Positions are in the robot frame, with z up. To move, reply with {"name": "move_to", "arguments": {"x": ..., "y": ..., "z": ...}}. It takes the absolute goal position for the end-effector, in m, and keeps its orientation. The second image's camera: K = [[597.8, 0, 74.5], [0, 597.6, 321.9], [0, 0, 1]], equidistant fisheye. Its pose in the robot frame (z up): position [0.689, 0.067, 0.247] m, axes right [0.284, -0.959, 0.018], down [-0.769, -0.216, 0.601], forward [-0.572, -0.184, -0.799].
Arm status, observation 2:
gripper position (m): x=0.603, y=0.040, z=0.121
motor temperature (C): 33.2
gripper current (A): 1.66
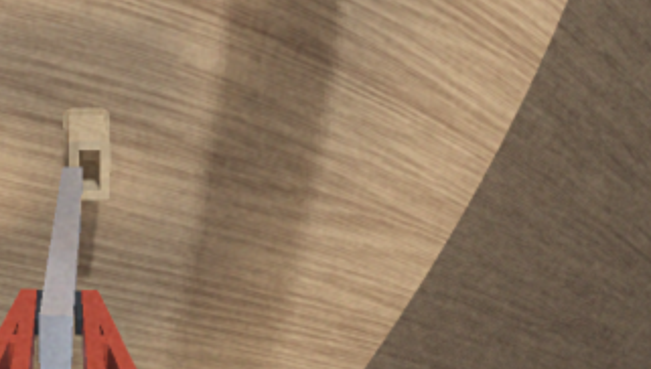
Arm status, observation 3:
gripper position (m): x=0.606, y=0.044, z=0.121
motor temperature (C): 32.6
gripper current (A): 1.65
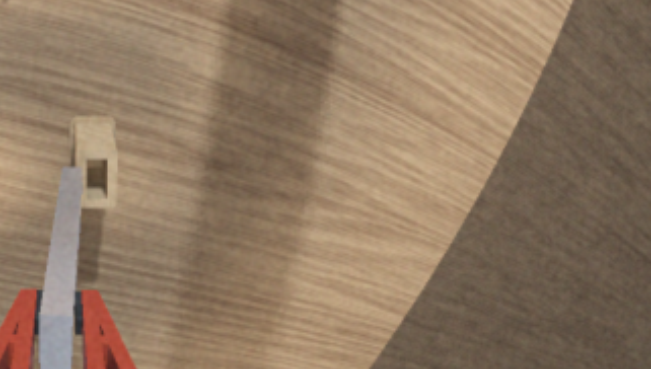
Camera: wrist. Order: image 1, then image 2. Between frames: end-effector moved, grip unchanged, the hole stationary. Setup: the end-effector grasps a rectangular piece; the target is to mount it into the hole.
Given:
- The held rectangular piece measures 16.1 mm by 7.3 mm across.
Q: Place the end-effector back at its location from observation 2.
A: {"name": "move_to", "arguments": {"x": 0.603, "y": 0.040, "z": 0.121}}
